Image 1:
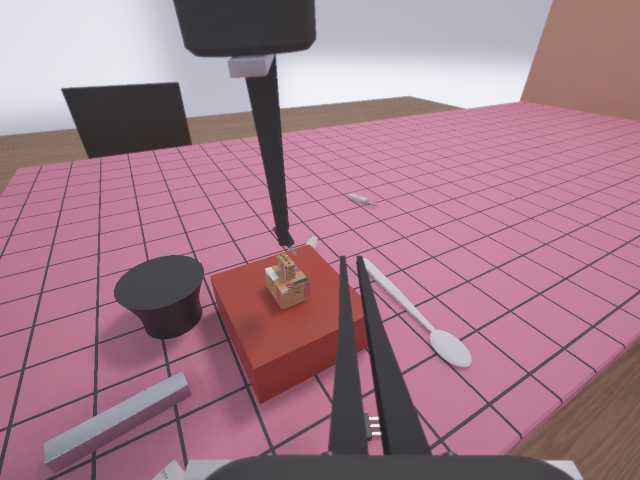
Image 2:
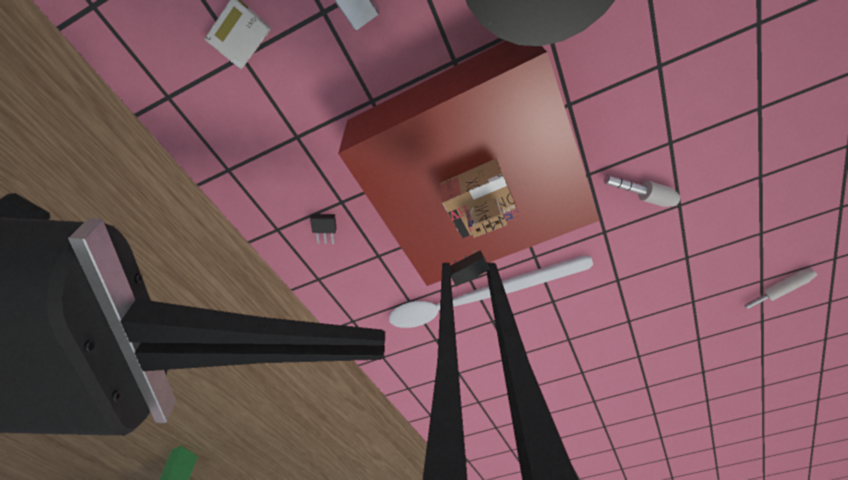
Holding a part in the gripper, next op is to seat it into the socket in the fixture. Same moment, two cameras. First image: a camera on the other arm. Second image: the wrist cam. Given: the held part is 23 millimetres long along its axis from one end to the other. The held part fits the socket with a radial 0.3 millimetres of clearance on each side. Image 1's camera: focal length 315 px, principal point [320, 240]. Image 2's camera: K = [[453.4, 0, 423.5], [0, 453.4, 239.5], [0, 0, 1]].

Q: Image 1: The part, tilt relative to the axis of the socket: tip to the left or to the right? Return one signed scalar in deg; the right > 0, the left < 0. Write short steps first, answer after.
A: Tip at [292, 252]
10 mm back along its center line: [287, 242]
If it were straight, that would be at [292, 241]
The difference has a component of 5.0 px to the left
At about 1.35 px/mm, that's 5.0 / 1.35 = 3.7 mm
Its back end leans asin(3.7 / 10) = 22° that way, so its tip points to the right
So: 22

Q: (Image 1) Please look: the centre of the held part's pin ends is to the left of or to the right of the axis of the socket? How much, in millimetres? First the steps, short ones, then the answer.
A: Tip at [292, 252], socket at [286, 259]
Gap along the axis ≈ 15.9 mm
Pushed straight in, it lands at [293, 268]
Its miss has a component of 6.9 px to the right
Scale that way ≈ 1.25 px/mm
Offset = 6.9 / 1.25 = 5.5 mm
So: Right, 5.5 mm

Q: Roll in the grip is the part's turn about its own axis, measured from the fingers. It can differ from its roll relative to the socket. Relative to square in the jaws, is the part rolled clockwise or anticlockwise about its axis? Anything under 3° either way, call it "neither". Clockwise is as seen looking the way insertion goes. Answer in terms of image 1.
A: Anticlockwise

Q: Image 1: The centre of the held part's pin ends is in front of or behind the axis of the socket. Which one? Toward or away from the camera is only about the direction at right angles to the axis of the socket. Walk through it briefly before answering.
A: Image 1: tip at [292, 252], socket at [286, 259]
Image 2: tip at [465, 256], socket at [487, 226]
Let g be the gap along the axis, d the offset away from image 1's camera, and s the offset to the right in image 1
s ≈ 5.5 mm
In image 1 it looks 5.2 mm out along the axis: 0.8 g + 0.6 d - 0.01 s = 5.2
In image 2 it looks -13.4 mm across the axis (right is positive): 0.97 d - 0.24 s = -13.4
Solving: g = 15.9 mm, d = -12.5 mm
So: In front

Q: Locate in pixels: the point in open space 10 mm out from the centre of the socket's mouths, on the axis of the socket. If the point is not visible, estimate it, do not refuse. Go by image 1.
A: [285, 249]

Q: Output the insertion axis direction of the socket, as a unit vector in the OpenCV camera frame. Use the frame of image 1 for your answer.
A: [-0.01, 0.83, 0.55]

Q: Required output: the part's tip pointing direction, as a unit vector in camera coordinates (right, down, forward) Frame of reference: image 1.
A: [0.36, 0.74, 0.57]

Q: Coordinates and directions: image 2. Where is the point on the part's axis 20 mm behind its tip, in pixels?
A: [469, 270]

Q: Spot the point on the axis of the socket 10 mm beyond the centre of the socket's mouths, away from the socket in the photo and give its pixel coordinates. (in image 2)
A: [490, 238]

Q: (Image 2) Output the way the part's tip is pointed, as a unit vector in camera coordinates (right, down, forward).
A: [0.01, -0.26, 0.96]

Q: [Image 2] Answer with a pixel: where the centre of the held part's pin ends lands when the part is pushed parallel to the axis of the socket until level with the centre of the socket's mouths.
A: [462, 236]
